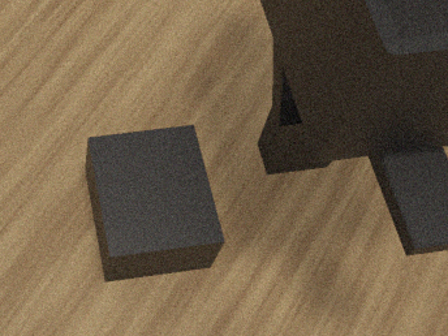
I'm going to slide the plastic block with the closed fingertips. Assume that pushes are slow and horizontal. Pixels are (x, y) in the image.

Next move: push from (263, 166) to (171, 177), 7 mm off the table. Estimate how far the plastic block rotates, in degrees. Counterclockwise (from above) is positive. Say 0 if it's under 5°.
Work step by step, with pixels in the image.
In the image, it goes mostly left.
The center of mass is at (149, 203). Projected to the push's height, it's at (148, 208).
The push's line passes above the center of mass.
Pushing left, above the center of mass, turns it counterclockwise.
Answer: 10
